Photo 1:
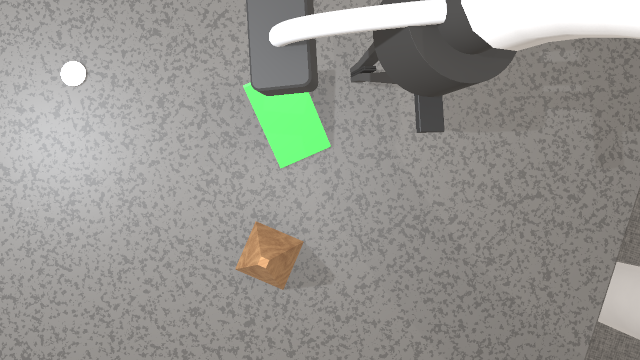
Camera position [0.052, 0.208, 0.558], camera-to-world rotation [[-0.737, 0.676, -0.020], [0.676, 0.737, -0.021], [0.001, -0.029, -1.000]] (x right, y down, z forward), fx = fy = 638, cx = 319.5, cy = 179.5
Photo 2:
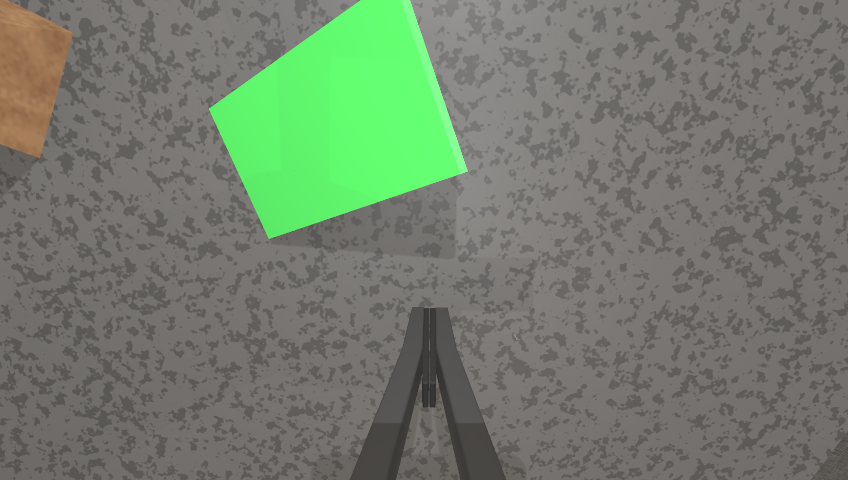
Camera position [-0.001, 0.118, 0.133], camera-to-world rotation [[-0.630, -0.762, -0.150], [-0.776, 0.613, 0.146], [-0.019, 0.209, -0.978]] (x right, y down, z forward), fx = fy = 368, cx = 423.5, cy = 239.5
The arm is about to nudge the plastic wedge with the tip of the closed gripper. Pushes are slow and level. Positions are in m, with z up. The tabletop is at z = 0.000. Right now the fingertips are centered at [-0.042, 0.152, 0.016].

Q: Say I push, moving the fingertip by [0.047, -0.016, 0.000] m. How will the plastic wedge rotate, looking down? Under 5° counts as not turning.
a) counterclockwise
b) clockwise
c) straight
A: c
